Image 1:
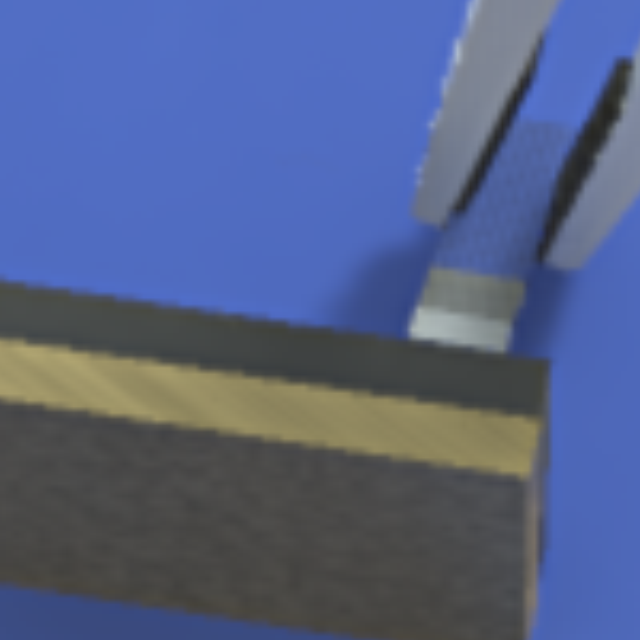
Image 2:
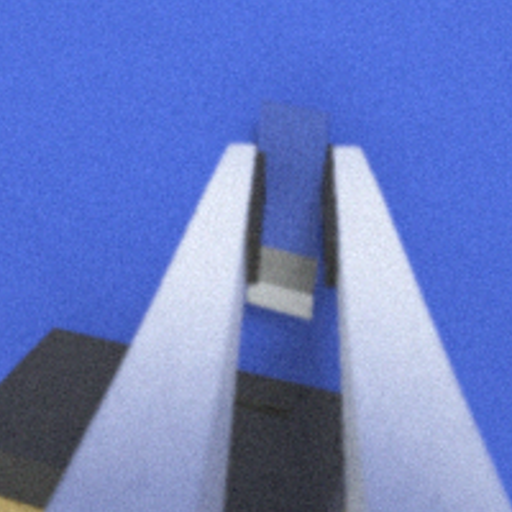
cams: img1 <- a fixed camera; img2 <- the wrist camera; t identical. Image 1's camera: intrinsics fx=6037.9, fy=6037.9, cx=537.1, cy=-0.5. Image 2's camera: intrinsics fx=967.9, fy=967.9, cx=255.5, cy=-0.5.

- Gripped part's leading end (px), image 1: (456, 347)
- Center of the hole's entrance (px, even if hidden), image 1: (387, 475)
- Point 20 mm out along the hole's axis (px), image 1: (423, 328)
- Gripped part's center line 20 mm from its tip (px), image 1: (500, 208)
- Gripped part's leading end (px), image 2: (279, 308)
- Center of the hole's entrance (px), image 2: (255, 405)
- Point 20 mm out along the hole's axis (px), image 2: (255, 292)
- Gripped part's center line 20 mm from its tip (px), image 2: (288, 188)
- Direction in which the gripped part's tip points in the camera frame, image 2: [-0.06, 0.96, 0.26]
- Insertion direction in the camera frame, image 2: [0.00, 0.97, 0.26]
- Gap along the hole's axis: 18.1 mm
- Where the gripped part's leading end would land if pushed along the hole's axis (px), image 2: (278, 410)
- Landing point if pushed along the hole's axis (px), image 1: (424, 480)
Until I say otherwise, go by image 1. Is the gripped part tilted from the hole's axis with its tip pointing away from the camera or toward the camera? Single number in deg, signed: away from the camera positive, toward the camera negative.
0
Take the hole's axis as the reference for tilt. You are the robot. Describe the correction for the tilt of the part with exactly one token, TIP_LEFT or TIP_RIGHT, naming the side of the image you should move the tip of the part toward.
TIP_RIGHT
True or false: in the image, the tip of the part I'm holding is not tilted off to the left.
False
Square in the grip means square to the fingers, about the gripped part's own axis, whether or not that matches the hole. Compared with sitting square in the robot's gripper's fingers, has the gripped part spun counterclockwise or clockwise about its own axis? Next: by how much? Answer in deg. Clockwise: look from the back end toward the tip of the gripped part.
Clockwise, 19°
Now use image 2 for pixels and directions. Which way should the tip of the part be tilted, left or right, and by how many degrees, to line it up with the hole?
Right, 3 degrees
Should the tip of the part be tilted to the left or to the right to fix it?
The tip should be tilted to the right.
